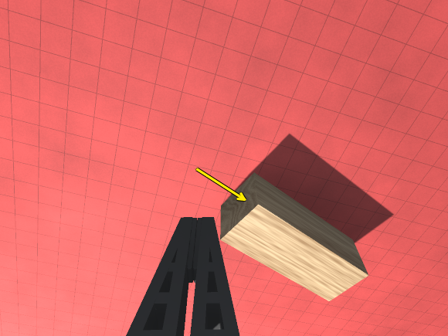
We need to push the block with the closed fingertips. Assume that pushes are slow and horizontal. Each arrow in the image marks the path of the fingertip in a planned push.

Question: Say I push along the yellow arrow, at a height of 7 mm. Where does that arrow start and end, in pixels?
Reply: From (197, 169) to (244, 199)

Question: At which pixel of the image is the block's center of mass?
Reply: (293, 239)

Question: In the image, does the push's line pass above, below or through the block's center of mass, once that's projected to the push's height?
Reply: Through it

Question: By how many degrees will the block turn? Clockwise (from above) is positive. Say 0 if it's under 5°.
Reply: 0
